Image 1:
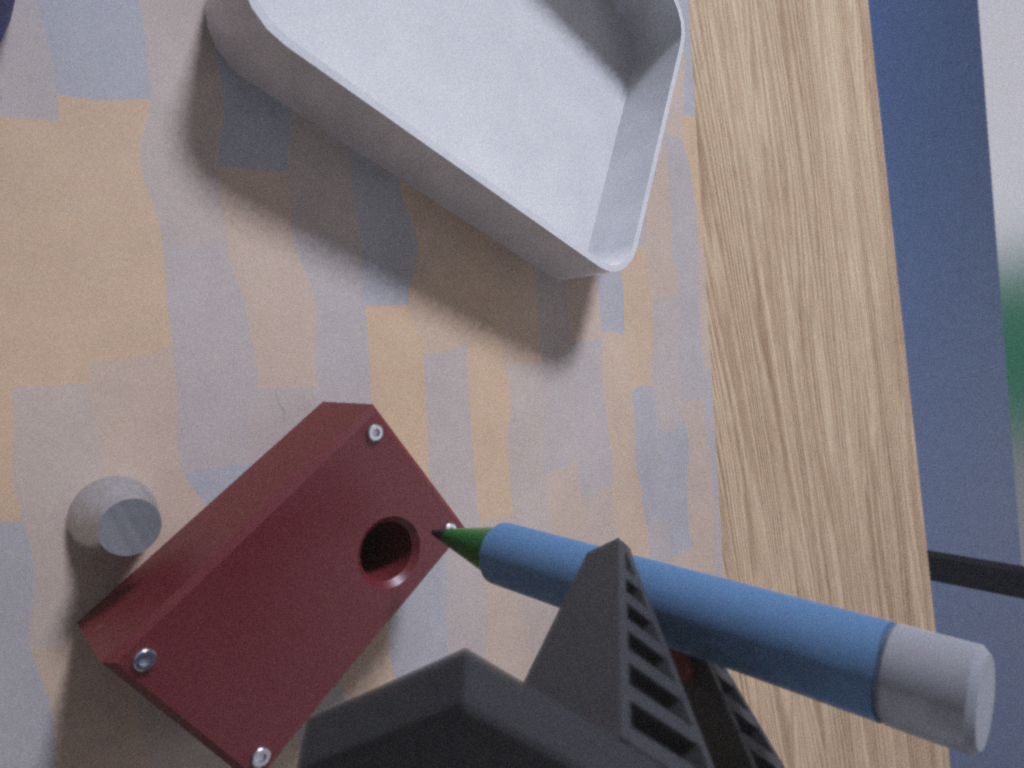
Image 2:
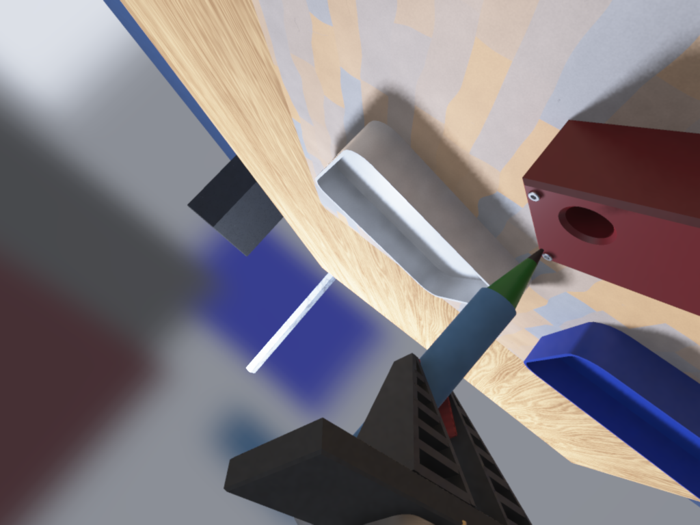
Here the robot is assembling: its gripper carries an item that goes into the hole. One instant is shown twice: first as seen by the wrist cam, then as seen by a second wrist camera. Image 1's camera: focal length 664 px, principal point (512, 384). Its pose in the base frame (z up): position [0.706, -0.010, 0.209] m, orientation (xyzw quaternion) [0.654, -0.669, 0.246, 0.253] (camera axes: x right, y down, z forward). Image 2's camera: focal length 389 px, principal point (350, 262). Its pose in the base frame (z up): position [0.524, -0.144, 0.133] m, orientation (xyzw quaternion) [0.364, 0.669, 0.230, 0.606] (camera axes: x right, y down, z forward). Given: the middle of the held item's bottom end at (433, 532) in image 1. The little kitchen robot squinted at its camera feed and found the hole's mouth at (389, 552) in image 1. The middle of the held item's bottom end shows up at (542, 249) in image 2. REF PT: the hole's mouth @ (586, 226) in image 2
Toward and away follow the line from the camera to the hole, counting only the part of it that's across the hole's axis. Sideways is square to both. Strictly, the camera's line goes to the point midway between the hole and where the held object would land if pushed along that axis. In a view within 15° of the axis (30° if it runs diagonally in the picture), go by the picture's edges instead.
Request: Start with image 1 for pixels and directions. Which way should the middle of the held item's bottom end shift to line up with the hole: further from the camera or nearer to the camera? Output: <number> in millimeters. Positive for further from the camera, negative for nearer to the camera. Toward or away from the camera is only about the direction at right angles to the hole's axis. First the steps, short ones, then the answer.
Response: Image 1: leading end at (433, 532), hole at (389, 552)
Image 2: leading end at (542, 249), hole at (586, 226)
Let g be the gap along the axis, d the offset away from image 1's camera, and s the offset downward in image 1
s ≈ -8.7 mm
In image 1 it looks 8.8 mm out along the axis: 0.55 g + 0.83 d + 0.03 s = 8.8
In image 2 it looks 14.4 mm out along the axis: 0.85 g - 0.35 d - 0.4 s = 14.4
Solving: g = 13.6 mm, d = 1.9 mm
=> -1.9
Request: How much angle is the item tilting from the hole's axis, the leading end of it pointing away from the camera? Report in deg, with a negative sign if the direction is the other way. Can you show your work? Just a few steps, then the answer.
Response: If it were straight, the item would be seen about 37° from end-on
It's seen about 40° from end-on
Its back end leans 40 - 37 = 3° further from the camera, so its leading end points nearer to the camera
=> -3
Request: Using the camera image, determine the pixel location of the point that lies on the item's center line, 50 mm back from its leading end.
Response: (576, 576)
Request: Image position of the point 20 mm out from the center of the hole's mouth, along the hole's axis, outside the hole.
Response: (430, 567)
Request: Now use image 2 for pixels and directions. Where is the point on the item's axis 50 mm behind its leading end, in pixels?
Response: (456, 350)
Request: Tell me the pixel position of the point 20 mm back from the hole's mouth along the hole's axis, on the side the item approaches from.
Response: (554, 268)
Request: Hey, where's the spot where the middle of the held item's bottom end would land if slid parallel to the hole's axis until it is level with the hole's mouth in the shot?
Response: (562, 222)
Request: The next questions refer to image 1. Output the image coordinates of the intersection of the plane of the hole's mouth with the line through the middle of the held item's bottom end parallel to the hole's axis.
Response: (405, 524)
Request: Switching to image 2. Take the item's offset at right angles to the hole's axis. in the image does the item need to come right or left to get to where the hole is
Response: right
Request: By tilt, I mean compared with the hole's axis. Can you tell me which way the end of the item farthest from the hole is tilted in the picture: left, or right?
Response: Left
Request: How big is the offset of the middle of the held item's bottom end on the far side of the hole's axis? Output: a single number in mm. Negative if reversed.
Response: 5.5
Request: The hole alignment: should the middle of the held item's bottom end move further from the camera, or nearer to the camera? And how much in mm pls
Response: Nearer, 5.5 mm
